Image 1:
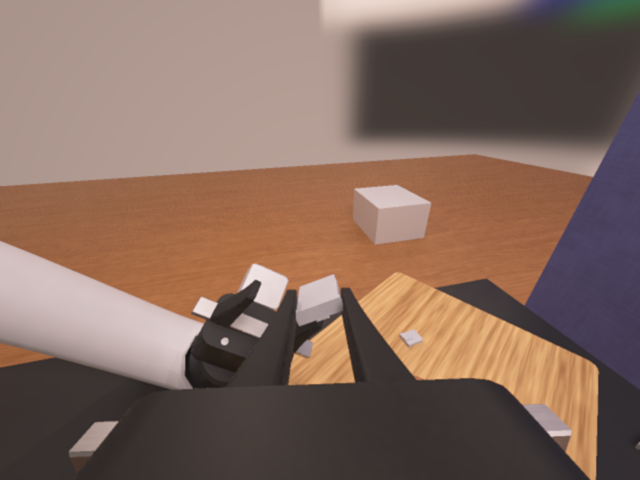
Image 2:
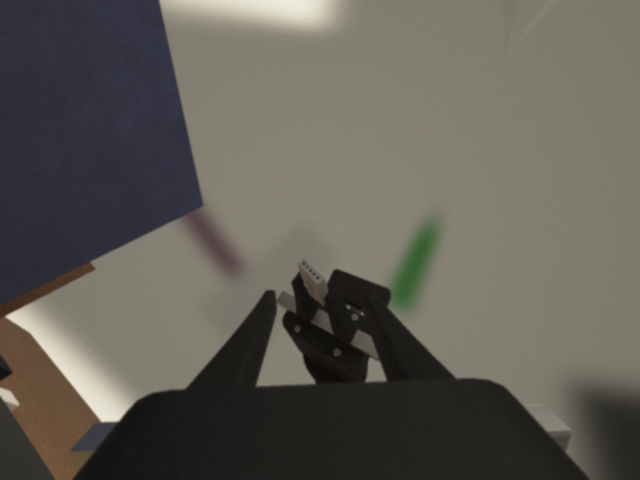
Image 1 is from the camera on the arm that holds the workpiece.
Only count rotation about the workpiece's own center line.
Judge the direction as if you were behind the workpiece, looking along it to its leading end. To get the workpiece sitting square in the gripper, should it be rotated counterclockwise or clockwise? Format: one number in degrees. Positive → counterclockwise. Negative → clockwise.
-20

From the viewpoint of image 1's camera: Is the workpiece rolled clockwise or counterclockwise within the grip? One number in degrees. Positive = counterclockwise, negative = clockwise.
+20

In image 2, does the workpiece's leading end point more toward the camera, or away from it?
toward

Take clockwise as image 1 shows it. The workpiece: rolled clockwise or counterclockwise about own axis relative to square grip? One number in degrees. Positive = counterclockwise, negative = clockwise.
+20

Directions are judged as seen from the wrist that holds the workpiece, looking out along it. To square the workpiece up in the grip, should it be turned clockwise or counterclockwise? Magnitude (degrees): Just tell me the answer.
clockwise, 20°
